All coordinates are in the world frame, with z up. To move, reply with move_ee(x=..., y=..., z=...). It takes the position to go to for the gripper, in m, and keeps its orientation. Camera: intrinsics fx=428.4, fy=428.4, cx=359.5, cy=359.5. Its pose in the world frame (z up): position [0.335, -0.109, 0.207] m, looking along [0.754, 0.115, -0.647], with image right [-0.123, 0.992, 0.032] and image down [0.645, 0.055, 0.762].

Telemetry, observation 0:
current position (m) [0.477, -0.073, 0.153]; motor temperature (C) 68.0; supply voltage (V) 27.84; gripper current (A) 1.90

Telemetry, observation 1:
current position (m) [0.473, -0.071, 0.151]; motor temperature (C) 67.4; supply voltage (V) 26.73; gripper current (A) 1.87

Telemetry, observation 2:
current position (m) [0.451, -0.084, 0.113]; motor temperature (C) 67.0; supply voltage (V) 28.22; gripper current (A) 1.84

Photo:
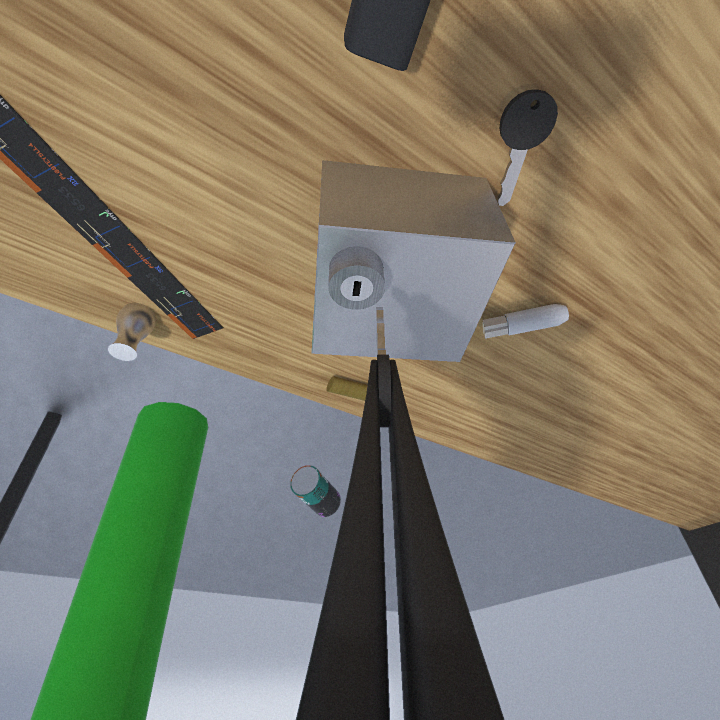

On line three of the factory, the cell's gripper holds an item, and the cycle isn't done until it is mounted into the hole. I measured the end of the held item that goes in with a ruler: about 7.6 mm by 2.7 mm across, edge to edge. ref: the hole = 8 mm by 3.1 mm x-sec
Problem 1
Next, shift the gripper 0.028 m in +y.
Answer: move_ee(x=0.451, y=-0.056, z=0.113)
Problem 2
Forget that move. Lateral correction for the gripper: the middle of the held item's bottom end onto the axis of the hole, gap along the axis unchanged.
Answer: move_ee(x=0.451, y=-0.093, z=0.113)
